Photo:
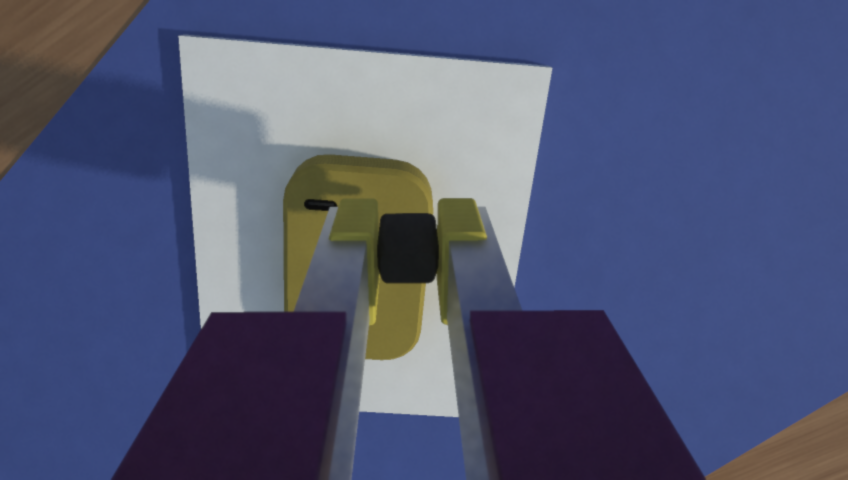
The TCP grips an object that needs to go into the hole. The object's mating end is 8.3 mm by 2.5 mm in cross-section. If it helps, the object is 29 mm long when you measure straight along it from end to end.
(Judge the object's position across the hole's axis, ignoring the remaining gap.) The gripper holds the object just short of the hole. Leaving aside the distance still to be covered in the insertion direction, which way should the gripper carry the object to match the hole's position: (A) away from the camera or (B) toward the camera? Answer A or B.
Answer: A

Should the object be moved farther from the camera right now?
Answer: Yes

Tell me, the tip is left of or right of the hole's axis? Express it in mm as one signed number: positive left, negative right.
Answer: -23

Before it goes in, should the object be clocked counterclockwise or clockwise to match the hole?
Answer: clockwise

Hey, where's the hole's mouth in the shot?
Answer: [320, 205]

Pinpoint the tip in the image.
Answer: [407, 217]

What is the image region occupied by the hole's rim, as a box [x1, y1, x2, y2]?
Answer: [304, 198, 337, 211]

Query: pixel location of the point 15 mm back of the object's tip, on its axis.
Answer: [407, 241]

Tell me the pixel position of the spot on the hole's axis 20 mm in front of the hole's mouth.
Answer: [309, 234]

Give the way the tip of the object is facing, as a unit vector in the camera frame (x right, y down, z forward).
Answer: [-0.01, -0.40, 0.91]

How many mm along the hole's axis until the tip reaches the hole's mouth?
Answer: 11 mm

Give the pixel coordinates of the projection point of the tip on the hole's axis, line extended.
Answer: [314, 219]

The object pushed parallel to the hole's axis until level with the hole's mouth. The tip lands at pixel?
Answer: [407, 202]
